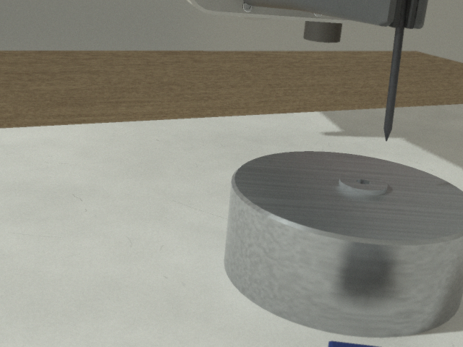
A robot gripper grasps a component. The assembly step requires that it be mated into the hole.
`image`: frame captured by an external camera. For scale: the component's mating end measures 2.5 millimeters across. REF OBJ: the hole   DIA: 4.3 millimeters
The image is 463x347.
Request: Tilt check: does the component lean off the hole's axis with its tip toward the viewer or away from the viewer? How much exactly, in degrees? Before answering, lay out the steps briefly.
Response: If it were straight, the component would be seen about 75° from end-on
It's seen about 80° from end-on
Its top leans 80 - 75 = 5° away from the viewer, so its tip points toward the viewer
Answer: 5° toward
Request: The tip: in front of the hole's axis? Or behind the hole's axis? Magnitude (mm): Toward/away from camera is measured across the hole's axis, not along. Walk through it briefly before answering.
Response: Tip at (386, 141), hole at (363, 181)
Gap along the axis ≈ 13.1 mm
Pushed straight in, it lands at (379, 182)
Its miss has a component of 2.1 px away from the viewer
Scale that way ≈ 1.05 px/mm
Offset = 2.1 / 1.05 = 2.0 mm
Answer: 2.0 mm behind
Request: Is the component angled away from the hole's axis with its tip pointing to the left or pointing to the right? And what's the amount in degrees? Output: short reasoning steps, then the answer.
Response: Tip at (386, 141)
30 mm back along its center line: (398, 38)
If it were straight, that would be at (403, 39)
The difference has a component of 5.3 px to the left
At about 3.6 px/mm, that's 5.3 / 3.6 = 1.5 mm
Its top leans asin(1.5 / 30) = 3° that way, so its tip points to the right
Answer: 3° right
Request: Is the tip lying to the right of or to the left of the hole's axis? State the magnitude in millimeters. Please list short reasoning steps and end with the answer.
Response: Tip at (386, 141), hole at (363, 181)
Gap along the axis ≈ 13.1 mm
Pushed straight in, it lands at (379, 182)
Its miss has a component of 15.5 px to the right
Scale that way ≈ 3.36 px/mm
Offset = 15.5 / 3.36 = 4.6 mm
Answer: 4.6 mm right
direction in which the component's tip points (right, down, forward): [-0.06, 0.97, 0.24]
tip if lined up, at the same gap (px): (370, 140)
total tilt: 6°
